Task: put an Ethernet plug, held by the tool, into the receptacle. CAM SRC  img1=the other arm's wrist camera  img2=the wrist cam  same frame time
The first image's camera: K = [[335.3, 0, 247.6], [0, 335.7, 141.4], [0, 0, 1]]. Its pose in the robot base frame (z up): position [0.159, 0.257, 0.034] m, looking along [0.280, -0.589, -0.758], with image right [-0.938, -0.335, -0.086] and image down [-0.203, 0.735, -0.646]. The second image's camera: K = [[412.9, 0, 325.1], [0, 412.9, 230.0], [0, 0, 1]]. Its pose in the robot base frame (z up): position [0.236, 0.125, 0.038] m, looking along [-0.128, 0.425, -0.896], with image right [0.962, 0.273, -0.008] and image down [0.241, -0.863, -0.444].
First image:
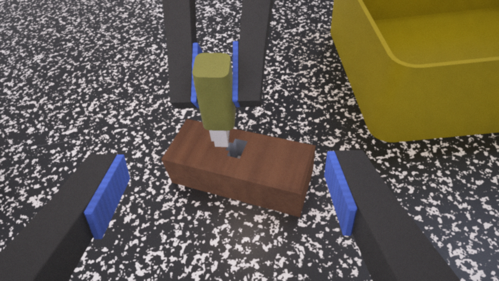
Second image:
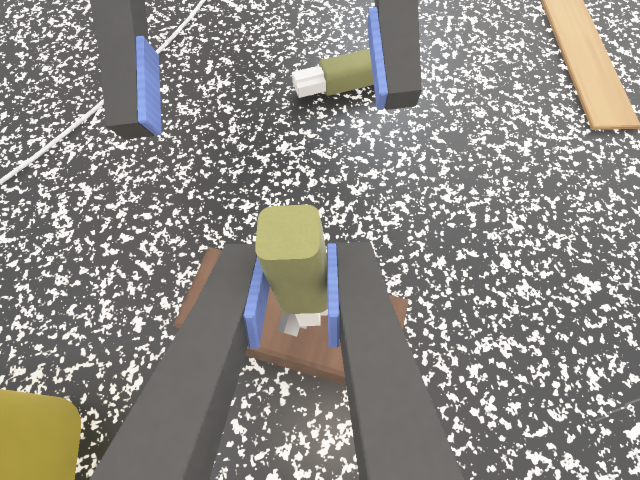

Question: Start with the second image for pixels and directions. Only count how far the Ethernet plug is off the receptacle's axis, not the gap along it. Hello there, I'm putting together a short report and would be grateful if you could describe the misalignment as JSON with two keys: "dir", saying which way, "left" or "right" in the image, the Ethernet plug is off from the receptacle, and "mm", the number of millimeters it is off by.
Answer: {"dir": "right", "mm": 6.4}

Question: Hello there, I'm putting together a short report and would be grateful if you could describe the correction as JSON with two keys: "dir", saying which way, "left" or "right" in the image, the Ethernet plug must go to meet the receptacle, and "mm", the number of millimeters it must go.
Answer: {"dir": "left", "mm": 6.4}

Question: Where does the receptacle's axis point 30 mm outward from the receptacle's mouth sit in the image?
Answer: [283, 288]

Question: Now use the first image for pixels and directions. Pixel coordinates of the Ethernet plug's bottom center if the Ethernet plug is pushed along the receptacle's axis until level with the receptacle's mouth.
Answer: [225, 148]

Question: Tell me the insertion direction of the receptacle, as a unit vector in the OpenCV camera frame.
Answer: [0.09, 0.65, 0.76]

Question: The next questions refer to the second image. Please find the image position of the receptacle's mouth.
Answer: [292, 316]

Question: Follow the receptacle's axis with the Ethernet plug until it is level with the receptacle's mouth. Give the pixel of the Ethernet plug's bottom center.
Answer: [311, 315]

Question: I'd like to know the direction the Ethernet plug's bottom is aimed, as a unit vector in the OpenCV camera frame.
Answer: [0.07, 0.52, 0.85]

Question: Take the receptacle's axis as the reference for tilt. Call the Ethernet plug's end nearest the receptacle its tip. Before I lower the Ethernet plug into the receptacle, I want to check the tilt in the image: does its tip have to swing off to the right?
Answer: No

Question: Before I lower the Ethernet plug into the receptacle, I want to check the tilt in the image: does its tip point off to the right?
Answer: Yes

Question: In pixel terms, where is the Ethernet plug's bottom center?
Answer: [310, 308]

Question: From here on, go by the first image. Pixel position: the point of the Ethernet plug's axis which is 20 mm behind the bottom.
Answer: [218, 112]

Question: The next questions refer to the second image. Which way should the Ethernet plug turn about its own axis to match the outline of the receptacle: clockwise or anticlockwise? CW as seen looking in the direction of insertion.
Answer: clockwise

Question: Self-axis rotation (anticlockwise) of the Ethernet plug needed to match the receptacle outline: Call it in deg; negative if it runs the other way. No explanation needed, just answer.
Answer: -16

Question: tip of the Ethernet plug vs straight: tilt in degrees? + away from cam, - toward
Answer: -6°

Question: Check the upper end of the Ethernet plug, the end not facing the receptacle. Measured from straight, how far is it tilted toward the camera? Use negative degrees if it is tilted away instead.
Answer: -6°

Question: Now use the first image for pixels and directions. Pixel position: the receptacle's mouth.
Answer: [237, 148]

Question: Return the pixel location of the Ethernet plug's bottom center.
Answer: [222, 137]

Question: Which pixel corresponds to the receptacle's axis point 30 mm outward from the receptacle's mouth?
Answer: [230, 107]

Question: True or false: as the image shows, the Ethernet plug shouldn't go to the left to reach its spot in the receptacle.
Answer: True
